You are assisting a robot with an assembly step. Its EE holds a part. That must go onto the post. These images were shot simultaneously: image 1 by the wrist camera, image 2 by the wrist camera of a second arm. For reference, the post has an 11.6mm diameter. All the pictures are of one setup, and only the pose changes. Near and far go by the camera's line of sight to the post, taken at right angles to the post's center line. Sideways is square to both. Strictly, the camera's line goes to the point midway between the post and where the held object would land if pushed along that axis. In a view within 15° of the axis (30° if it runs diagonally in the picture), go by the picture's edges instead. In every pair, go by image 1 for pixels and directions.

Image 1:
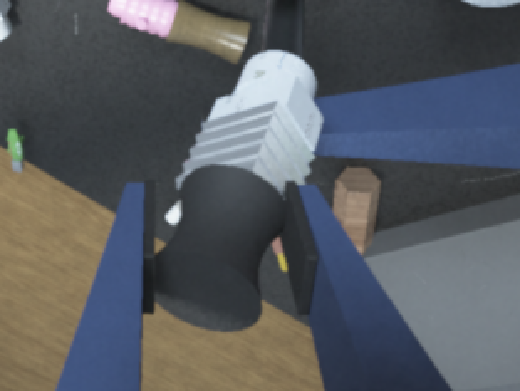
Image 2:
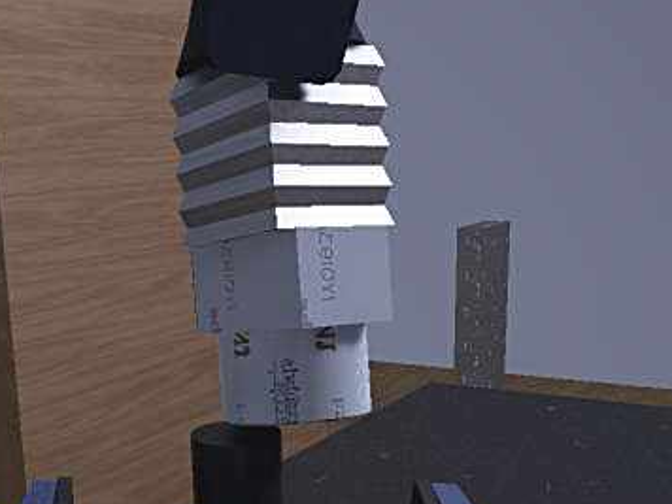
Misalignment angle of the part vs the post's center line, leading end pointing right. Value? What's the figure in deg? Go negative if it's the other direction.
10

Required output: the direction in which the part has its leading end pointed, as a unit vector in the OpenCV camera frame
[0.34, -0.64, 0.69]

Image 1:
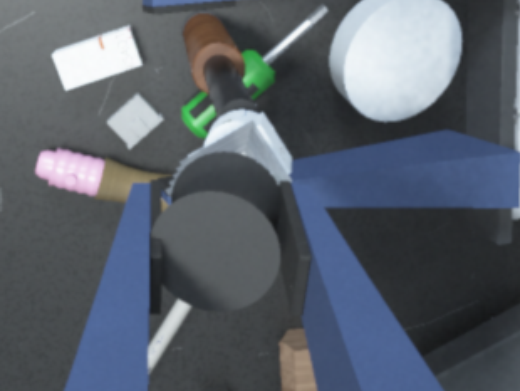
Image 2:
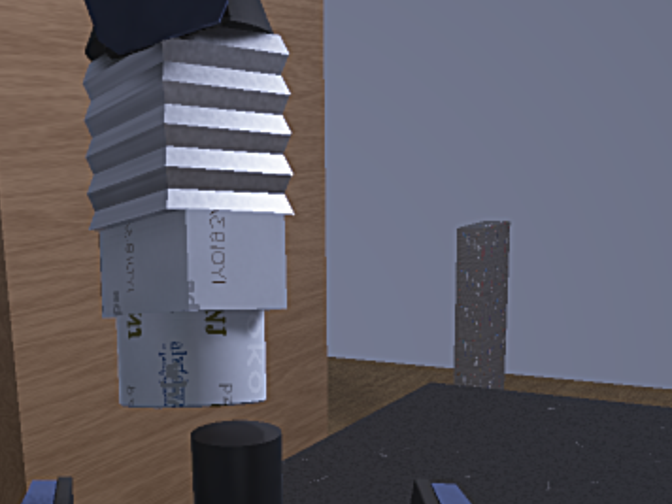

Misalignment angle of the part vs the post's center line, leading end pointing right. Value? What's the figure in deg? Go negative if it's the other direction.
10

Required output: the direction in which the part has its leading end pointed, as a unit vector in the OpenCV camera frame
[0.19, -0.27, 0.94]

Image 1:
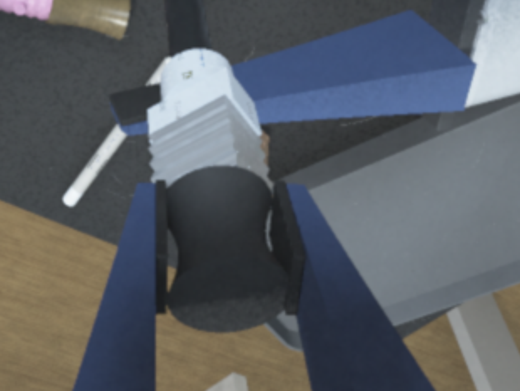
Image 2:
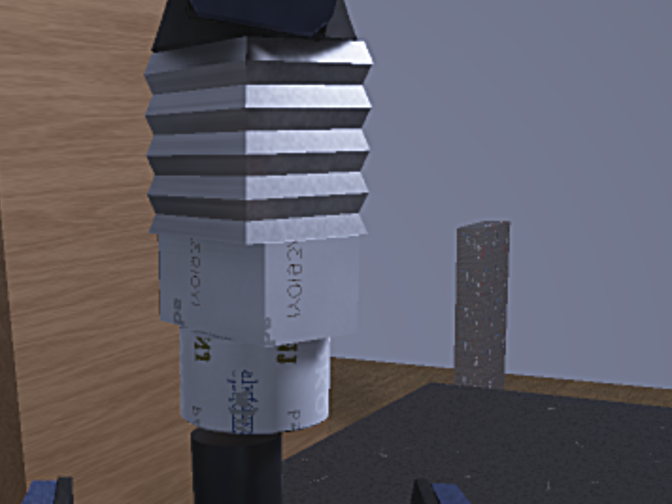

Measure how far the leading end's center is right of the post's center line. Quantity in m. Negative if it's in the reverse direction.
0.0005

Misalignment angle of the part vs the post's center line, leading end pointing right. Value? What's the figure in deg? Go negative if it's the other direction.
0

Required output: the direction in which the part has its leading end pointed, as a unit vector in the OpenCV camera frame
[-0.05, -0.66, 0.75]

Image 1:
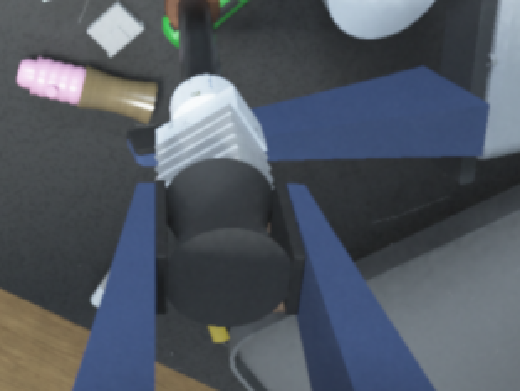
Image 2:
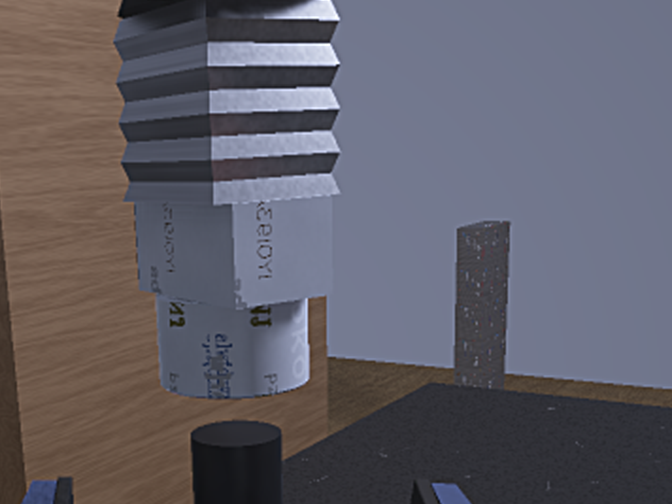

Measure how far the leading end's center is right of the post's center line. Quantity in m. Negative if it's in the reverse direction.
0.0000

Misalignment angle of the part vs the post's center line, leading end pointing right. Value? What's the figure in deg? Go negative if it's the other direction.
0

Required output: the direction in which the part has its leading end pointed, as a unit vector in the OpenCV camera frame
[0.00, -0.50, 0.87]

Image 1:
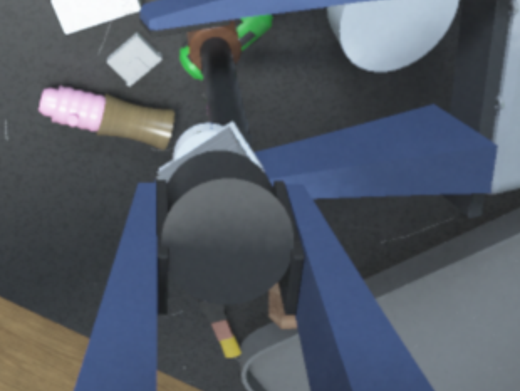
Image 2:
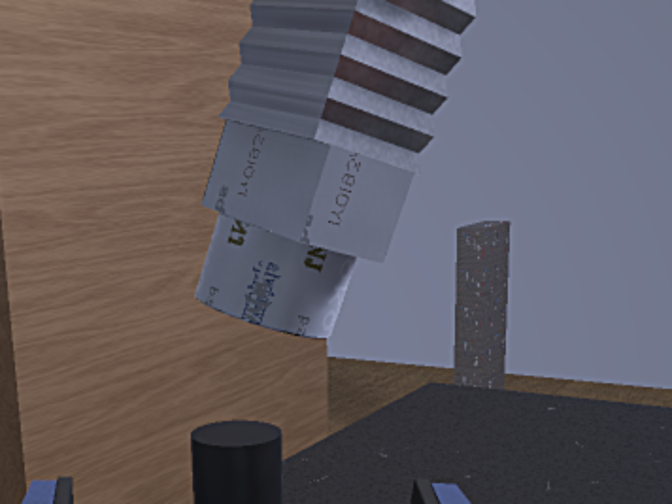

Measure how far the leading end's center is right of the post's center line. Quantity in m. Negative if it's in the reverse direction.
-0.0070

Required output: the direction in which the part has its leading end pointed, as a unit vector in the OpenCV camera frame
[0.02, -0.19, 0.98]

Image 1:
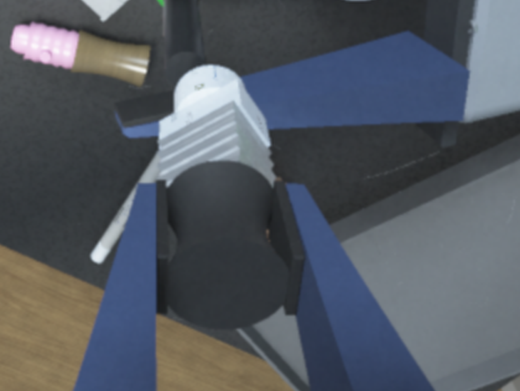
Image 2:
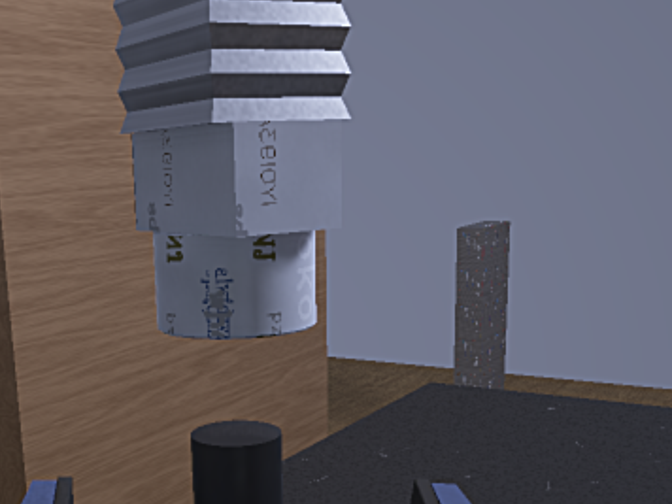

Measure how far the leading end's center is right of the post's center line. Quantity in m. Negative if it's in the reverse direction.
0.0059

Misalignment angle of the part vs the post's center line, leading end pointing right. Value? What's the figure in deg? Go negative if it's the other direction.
1

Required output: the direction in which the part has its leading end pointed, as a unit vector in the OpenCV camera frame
[0.02, -0.56, 0.83]
